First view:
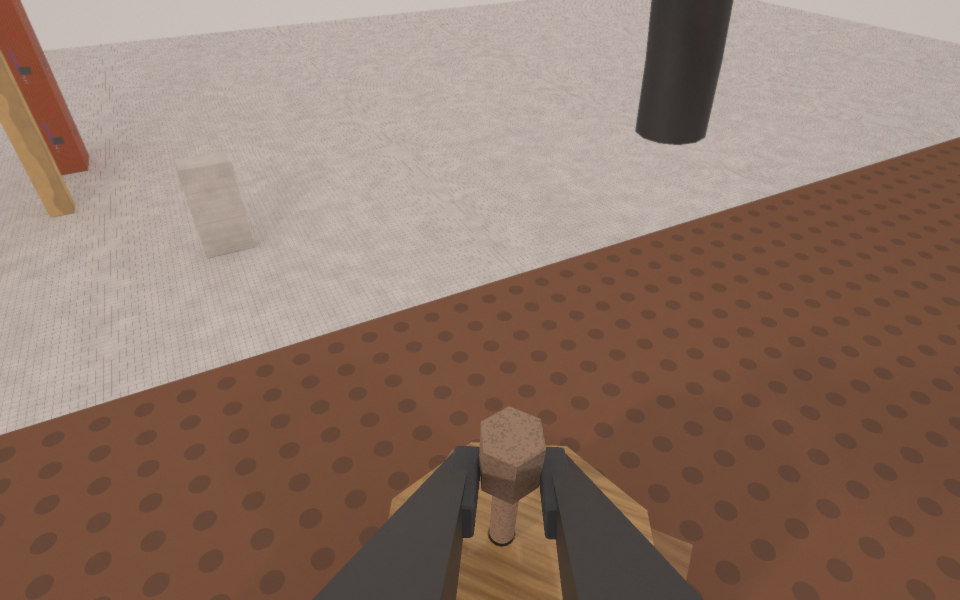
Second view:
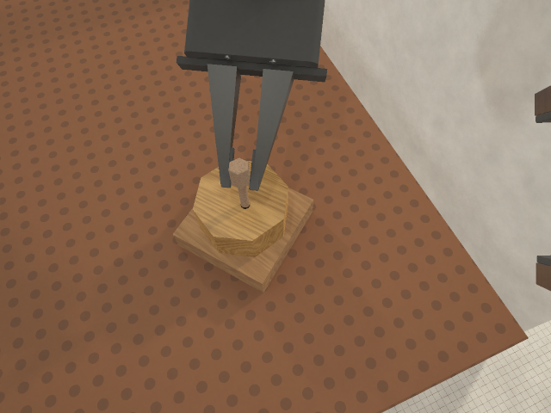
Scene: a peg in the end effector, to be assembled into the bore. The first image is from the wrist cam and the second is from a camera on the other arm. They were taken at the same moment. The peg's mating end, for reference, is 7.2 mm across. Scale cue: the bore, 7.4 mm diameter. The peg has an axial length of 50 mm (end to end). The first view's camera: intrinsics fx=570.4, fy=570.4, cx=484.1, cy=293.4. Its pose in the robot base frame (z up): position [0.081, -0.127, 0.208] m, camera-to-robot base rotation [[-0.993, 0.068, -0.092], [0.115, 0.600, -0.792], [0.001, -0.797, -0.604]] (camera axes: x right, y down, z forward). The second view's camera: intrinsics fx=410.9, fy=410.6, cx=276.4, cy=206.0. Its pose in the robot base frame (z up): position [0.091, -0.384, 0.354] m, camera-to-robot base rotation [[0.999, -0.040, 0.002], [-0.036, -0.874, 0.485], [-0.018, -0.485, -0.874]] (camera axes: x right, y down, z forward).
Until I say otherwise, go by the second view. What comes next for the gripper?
Swing the peg's tail end 6° nearer to the camera, pivoting on its tip. Then slide it straight in.
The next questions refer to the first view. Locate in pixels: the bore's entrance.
[501, 533]
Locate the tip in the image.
[501, 532]
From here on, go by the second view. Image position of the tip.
[245, 204]
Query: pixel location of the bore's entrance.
[245, 204]
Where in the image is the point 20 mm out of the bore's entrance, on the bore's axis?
[243, 192]
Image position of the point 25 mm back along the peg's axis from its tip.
[242, 186]
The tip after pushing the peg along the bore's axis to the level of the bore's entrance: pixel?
[245, 204]
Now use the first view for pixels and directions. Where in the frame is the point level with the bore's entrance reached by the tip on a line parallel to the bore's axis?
[501, 533]
